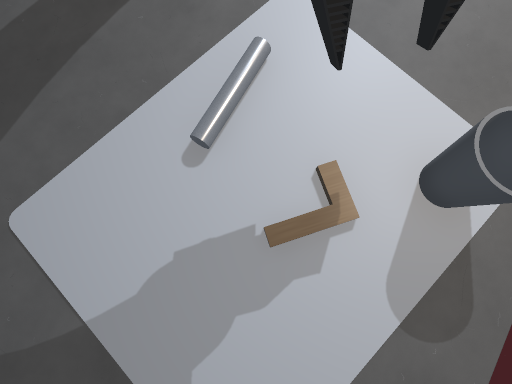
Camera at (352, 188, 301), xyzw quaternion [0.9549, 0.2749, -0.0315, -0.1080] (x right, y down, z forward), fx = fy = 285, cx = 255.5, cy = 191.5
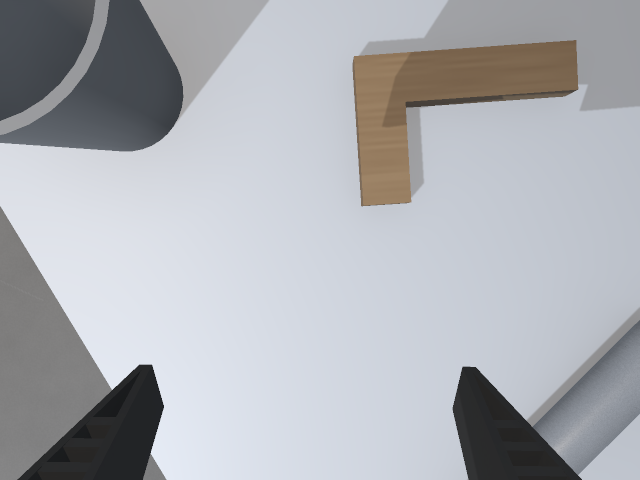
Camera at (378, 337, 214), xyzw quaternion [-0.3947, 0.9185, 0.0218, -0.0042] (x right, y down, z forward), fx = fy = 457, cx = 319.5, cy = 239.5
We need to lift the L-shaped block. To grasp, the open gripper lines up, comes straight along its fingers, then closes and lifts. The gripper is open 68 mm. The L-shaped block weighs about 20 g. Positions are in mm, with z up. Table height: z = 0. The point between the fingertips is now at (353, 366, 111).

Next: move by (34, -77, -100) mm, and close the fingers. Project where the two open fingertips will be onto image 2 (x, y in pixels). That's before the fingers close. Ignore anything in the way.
(311, 128) and (466, 128)

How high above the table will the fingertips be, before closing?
11 mm

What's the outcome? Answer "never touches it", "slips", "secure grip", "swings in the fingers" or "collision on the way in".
secure grip

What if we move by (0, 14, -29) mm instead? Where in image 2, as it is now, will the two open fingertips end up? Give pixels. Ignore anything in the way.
(161, 381) and (393, 383)

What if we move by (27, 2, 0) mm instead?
(68, 308) and (368, 310)

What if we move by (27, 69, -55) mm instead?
(21, 406) and (214, 408)

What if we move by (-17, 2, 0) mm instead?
(203, 446) and (501, 448)

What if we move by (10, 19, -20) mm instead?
(109, 378) and (359, 380)

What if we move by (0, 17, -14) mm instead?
(132, 409) and (393, 411)
